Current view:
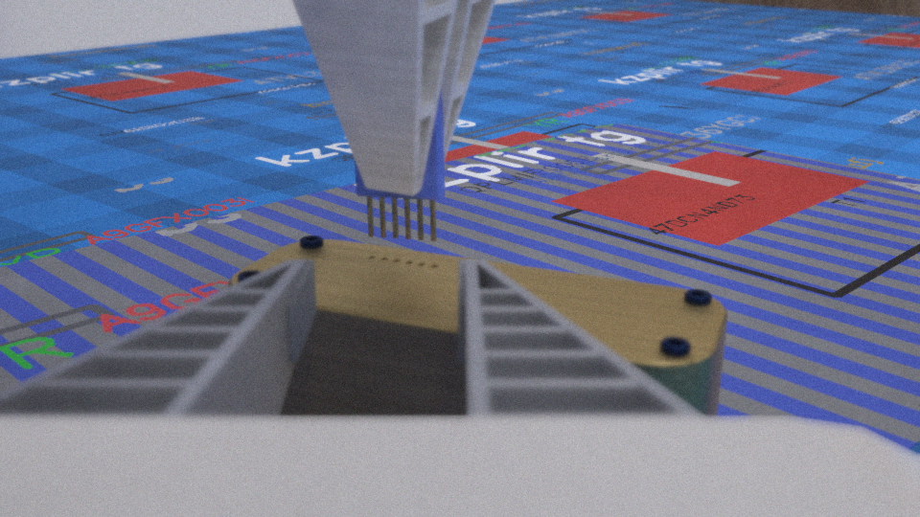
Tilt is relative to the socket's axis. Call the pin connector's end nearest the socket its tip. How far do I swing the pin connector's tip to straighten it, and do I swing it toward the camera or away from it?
5.9°, away from the camera
